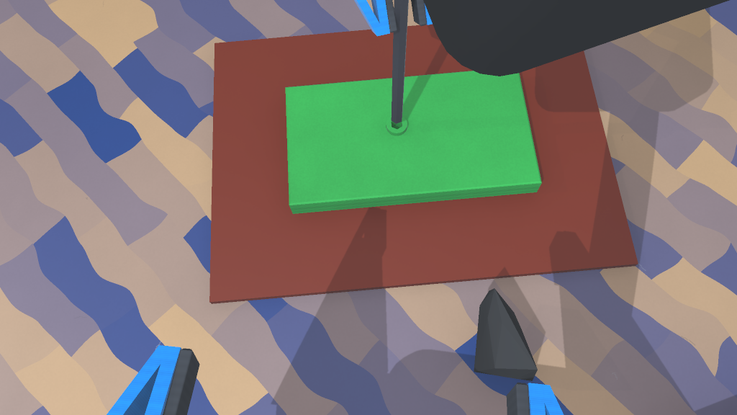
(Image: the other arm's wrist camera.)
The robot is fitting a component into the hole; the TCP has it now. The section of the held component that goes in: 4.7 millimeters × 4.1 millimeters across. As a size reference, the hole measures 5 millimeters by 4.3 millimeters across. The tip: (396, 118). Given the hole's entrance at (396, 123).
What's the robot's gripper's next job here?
Turn the component 12.2° anticlockwise, as seen from its back end. Move the component 0.0011 m away from the viewer. Then slide it straight in.

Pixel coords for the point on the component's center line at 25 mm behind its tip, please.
(398, 83)

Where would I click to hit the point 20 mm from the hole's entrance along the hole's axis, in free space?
(396, 97)

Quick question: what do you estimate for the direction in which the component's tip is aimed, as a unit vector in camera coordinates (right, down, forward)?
[0.01, 0.37, 0.93]

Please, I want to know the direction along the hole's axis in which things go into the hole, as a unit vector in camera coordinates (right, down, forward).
[0.03, 0.37, 0.93]

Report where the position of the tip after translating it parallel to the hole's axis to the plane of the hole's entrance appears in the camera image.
(396, 126)

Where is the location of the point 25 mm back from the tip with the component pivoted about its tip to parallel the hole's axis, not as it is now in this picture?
(396, 83)

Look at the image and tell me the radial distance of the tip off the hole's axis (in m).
0.0011
